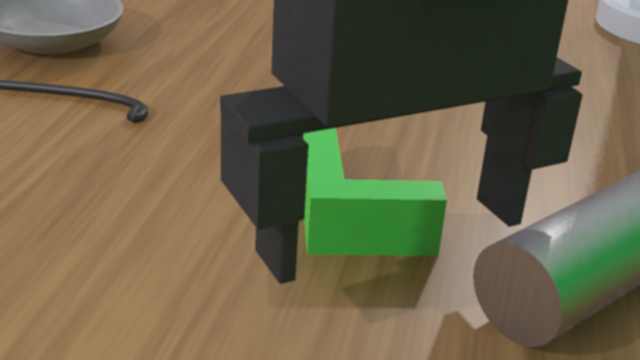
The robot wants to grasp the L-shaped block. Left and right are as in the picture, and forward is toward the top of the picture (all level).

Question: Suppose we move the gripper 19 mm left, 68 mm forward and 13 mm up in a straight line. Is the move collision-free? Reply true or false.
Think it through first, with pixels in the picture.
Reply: Path of the gripper's tip: (393, 236) to (341, 121)
Height above the table: 29 mm to 42 mm
Nothing is in the way.
Answer: true
